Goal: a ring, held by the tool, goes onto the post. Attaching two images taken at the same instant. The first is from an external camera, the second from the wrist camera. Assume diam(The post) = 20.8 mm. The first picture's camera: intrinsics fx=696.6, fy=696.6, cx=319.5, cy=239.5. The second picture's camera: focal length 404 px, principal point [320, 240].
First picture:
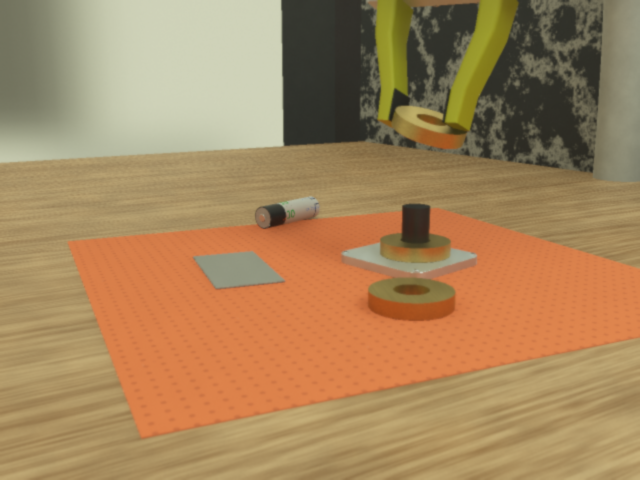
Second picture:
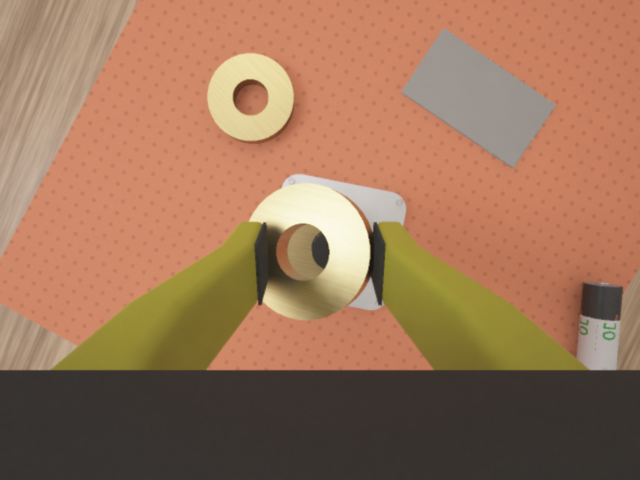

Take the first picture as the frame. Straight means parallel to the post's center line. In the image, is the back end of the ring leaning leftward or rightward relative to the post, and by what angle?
Rightward, 16°
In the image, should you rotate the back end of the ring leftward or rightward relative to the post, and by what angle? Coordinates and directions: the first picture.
Leftward, 16°
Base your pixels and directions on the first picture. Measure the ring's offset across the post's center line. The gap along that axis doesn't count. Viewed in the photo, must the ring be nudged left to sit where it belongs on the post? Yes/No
Yes
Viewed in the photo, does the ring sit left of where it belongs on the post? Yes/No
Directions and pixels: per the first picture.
No
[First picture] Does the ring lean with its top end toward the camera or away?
toward
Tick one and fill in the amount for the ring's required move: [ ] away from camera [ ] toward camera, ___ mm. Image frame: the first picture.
Away from camera, 7.8 mm
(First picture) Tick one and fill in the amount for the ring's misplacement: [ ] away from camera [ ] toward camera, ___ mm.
Toward camera, 7.8 mm
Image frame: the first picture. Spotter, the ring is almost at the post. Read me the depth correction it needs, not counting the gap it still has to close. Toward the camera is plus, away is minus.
-7.8 mm
